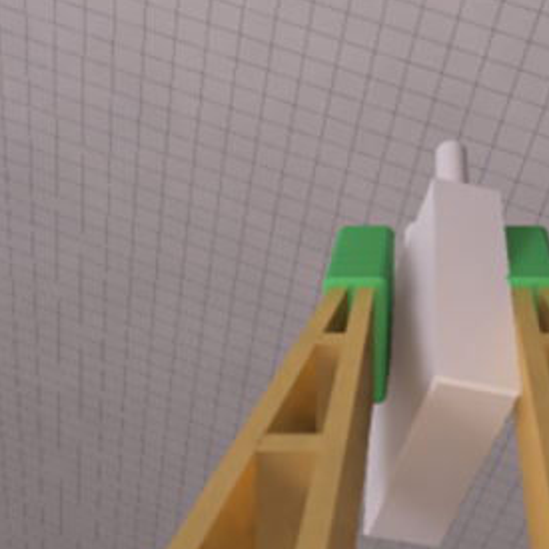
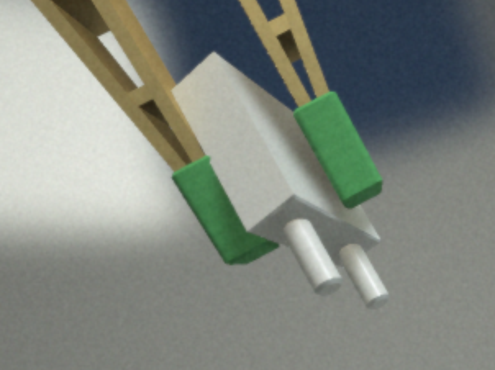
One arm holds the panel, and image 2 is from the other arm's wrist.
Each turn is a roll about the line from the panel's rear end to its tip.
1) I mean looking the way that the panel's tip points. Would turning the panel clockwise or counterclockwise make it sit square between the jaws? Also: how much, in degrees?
Counterclockwise, 17°
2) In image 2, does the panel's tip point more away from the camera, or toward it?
Toward
